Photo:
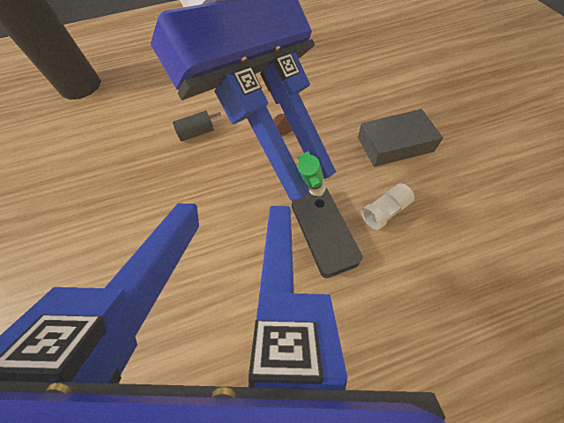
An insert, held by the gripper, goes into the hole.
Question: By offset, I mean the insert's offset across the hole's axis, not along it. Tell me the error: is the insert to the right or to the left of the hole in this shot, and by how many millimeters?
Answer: To the left, 2 millimeters
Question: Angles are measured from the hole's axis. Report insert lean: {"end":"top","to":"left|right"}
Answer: {"end":"top","to":"left"}
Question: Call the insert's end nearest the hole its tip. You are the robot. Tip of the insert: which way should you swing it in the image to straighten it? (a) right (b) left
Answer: b
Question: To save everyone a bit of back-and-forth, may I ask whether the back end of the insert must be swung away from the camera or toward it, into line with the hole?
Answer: Away
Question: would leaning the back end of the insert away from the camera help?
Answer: yes
